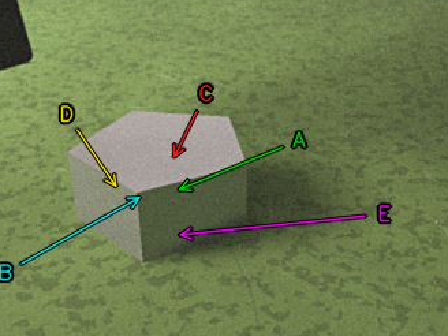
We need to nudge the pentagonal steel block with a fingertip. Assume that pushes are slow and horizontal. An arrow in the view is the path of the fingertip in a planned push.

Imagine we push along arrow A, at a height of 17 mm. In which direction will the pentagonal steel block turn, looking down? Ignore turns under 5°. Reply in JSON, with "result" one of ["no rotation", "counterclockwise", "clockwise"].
{"result": "clockwise"}
